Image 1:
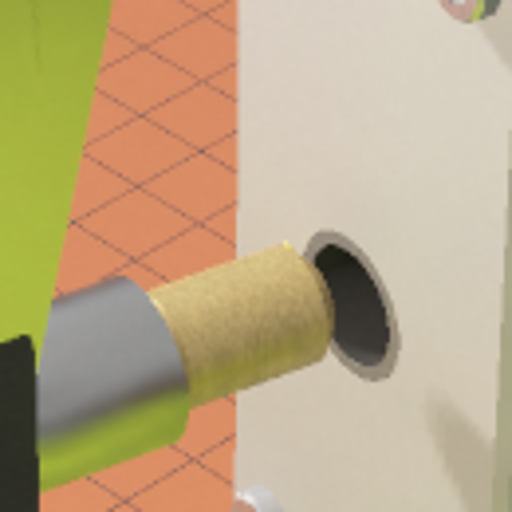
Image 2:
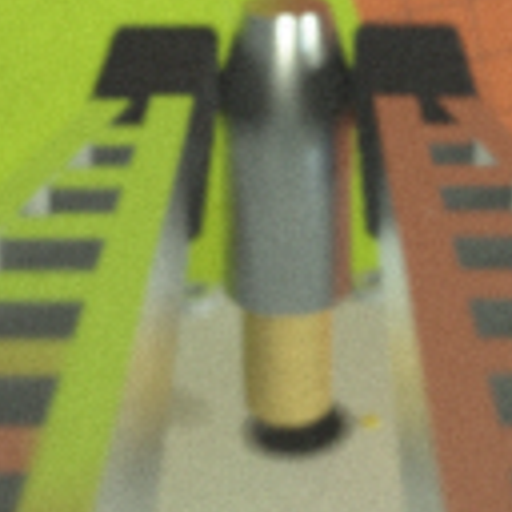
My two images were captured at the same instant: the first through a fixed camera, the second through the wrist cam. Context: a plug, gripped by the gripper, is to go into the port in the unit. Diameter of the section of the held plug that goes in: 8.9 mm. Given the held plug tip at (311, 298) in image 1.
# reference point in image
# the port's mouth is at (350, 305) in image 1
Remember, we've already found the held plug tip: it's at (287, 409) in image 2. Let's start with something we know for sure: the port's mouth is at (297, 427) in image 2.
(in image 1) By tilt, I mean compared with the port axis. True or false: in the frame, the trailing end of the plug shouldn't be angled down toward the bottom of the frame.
False
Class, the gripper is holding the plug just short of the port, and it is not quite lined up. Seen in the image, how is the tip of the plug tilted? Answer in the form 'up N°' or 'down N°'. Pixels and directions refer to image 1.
down 3°
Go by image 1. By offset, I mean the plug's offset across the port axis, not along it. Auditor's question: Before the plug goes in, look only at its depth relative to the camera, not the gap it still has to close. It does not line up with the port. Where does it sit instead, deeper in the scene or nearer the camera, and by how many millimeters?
Nearer the camera, 2 mm
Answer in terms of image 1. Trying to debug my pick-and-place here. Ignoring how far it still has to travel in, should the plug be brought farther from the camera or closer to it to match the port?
Farther
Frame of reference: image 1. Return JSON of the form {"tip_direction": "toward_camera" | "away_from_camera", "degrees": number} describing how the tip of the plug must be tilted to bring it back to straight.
{"tip_direction": "away_from_camera", "degrees": 3}
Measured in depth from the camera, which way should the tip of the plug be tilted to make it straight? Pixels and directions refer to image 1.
Away from the camera
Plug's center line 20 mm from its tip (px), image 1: (68, 387)
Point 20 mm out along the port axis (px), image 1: (121, 403)
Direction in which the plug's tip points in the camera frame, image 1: [0.86, -0.32, 0.39]
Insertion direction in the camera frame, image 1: [0.83, -0.36, 0.43]
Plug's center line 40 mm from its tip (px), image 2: (285, 28)
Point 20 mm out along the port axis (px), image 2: (282, 251)
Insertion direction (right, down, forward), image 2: [0.08, 0.95, 0.31]
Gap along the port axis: 4 mm
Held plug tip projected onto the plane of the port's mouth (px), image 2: (290, 444)
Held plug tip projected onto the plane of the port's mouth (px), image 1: (357, 279)
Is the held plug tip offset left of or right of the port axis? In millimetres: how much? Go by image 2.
Left, 1 mm
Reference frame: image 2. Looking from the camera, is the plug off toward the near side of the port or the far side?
Near side
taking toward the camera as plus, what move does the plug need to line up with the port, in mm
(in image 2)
-3 mm
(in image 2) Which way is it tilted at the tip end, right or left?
left
